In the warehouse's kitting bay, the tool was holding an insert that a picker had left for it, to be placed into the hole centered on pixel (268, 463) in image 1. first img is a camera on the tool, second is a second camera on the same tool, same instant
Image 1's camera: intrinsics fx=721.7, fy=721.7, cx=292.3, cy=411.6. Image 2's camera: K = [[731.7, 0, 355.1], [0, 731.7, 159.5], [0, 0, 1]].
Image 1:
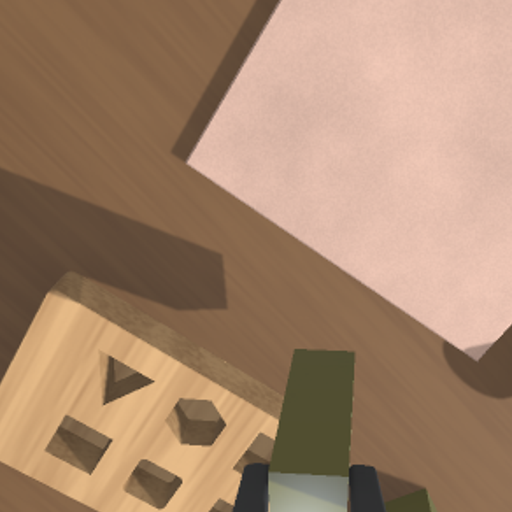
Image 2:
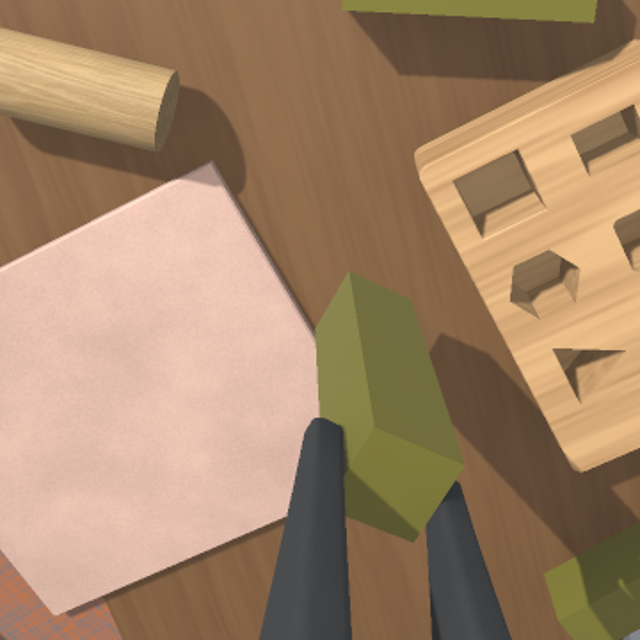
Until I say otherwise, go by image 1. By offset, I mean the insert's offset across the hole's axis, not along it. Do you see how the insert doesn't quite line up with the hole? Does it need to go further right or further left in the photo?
It needs to go further left.
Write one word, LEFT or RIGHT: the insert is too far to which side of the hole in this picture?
RIGHT
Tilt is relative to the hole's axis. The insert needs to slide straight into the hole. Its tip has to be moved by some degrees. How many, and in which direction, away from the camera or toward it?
2.2 degrees, away from the camera.
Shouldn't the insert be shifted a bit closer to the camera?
No
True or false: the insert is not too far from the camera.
True
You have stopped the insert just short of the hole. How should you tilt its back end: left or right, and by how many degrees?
Right, 3.5°
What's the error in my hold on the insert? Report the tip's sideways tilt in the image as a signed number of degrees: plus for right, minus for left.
3.5°
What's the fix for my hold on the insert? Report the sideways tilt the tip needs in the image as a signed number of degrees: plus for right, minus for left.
-3.5°
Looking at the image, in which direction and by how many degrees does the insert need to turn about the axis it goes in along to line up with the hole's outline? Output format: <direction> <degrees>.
clockwise 33.5
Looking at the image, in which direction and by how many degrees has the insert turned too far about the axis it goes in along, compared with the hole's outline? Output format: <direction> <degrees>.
counterclockwise 33.5
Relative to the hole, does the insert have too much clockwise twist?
No.
